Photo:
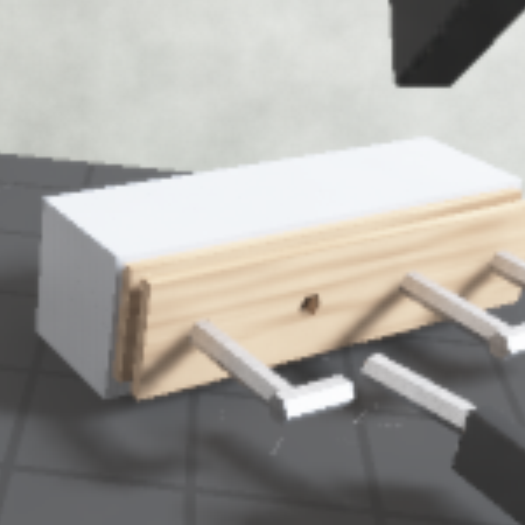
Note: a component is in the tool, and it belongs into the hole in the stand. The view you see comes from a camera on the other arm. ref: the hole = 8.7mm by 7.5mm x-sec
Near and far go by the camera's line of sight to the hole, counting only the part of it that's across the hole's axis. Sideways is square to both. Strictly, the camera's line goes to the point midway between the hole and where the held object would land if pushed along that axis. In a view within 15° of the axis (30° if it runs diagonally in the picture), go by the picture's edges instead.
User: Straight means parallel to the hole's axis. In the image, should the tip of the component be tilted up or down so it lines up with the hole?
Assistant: up
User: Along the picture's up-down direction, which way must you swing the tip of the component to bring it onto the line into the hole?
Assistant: Upward
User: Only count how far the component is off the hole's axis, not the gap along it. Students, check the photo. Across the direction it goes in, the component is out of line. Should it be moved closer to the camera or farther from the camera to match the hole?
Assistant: Farther
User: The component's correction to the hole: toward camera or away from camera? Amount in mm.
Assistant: Away from camera, 6.1 mm.
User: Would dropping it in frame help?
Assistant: No
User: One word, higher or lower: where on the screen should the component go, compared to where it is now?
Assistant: higher
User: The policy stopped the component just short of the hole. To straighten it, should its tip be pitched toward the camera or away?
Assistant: Its tip should be pitched away from the camera.
